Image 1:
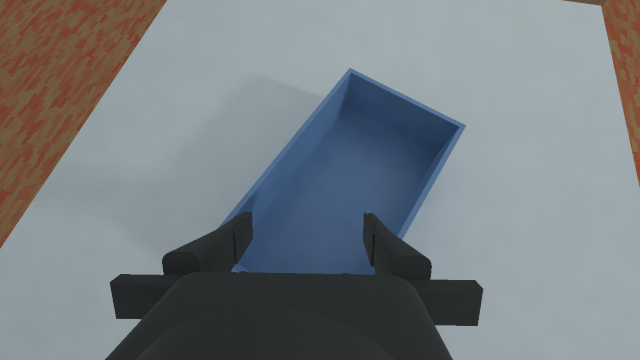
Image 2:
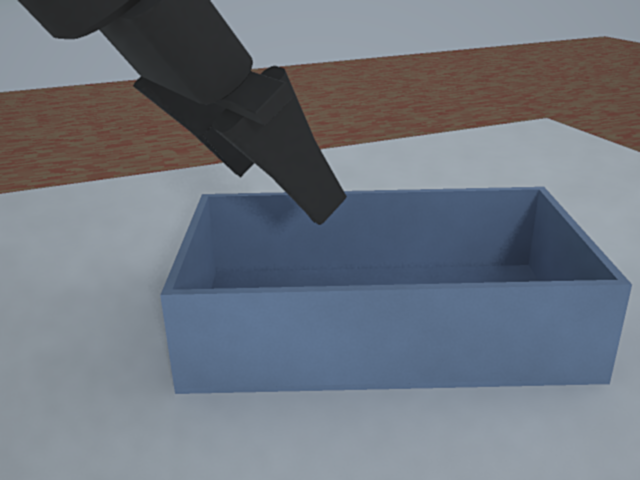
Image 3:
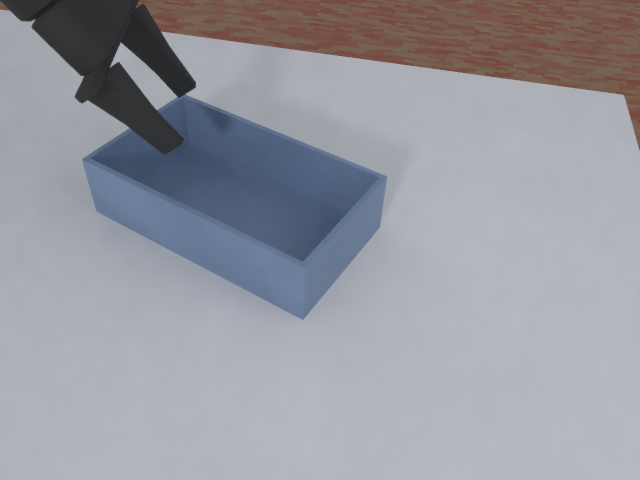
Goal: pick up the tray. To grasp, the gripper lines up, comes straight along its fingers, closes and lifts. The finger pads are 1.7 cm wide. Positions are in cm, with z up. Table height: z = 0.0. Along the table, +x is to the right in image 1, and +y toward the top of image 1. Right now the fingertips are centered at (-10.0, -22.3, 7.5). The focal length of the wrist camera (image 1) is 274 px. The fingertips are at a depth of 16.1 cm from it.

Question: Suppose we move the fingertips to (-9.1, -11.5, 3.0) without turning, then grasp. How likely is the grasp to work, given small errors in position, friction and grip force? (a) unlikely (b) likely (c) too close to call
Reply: b

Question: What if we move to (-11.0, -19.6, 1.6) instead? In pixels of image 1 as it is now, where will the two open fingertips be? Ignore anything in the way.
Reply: (260, 209) and (338, 210)

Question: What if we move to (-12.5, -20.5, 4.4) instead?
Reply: (230, 210) and (320, 211)

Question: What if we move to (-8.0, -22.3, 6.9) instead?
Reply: (287, 227) and (394, 228)
